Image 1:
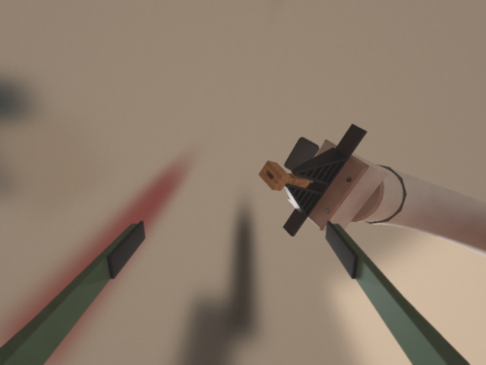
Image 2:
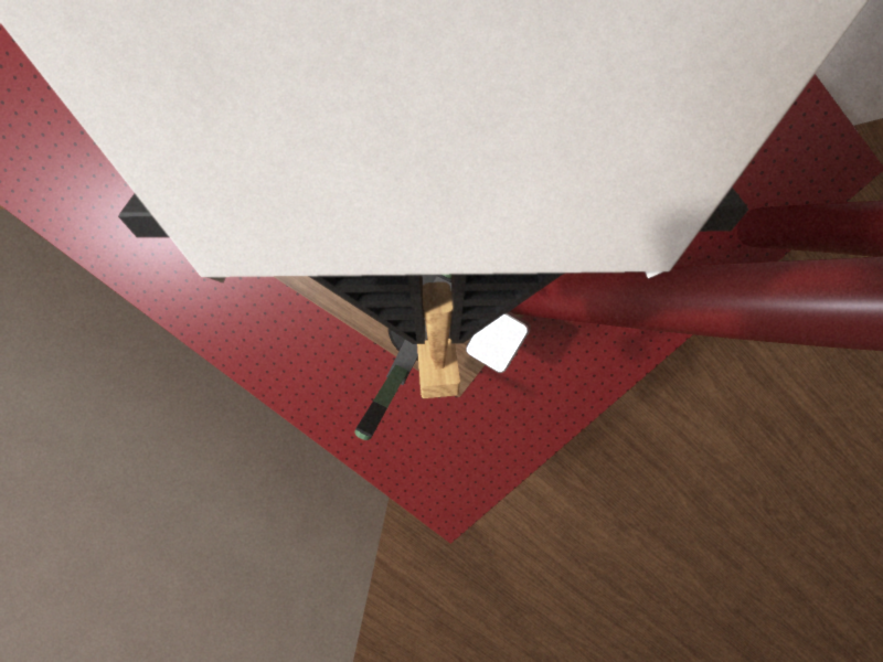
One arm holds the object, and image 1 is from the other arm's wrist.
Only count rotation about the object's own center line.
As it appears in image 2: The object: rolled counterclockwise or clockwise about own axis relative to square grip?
counterclockwise
